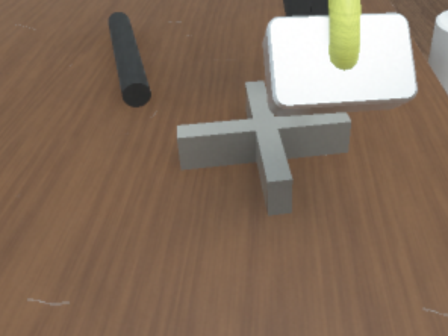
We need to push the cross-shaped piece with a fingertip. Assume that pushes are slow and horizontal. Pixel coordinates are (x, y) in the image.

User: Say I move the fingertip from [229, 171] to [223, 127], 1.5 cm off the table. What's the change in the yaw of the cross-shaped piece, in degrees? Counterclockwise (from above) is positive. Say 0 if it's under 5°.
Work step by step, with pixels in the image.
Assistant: In the image, it goes mostly up.
The center of mass is at [265, 139].
The push's line passes left of the center of mass.
Pushing up, left of the center of mass, turns it clockwise.
Answer: -27
